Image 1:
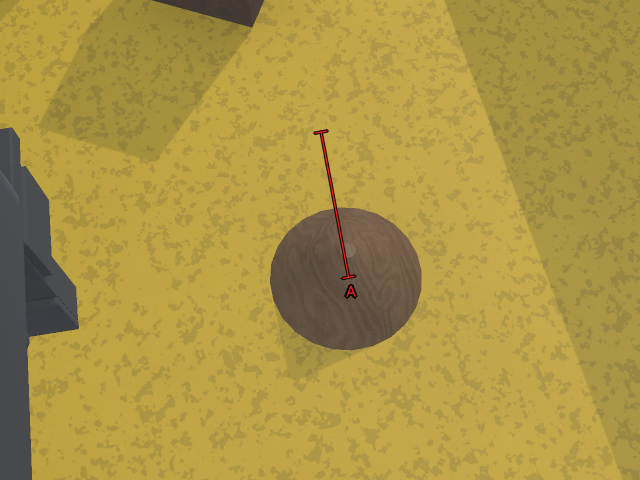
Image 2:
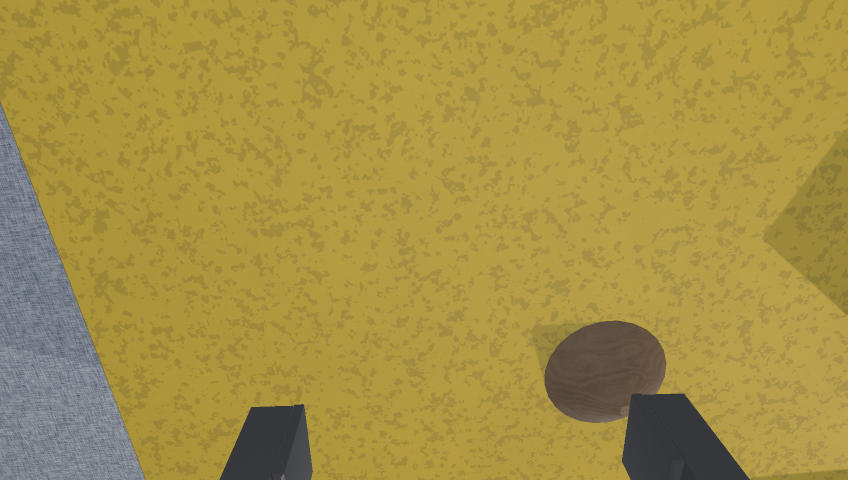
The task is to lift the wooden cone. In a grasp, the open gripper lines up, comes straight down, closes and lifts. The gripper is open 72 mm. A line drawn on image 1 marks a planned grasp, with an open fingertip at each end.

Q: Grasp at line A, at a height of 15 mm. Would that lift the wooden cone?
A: No
